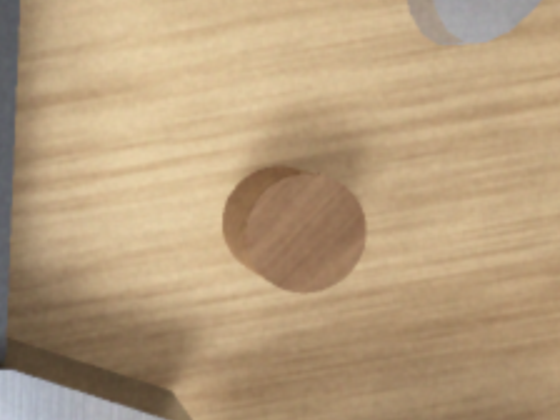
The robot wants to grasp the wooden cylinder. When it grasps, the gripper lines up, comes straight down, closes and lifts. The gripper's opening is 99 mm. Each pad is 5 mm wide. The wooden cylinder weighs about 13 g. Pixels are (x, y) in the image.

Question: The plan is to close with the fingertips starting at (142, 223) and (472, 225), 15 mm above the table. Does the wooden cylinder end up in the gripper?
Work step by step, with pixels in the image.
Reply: Way in: clear.
The fingers overlap it by 7 mm from their tips.
Width at the pads: 35 mm
Once gripped, the pads press on it head-on.
Weight: about 13 g
Center of mass: (291, 227), 1 mm horizontally from the middle of where it's gripped
The pads can hold that.
Answer: Yes.
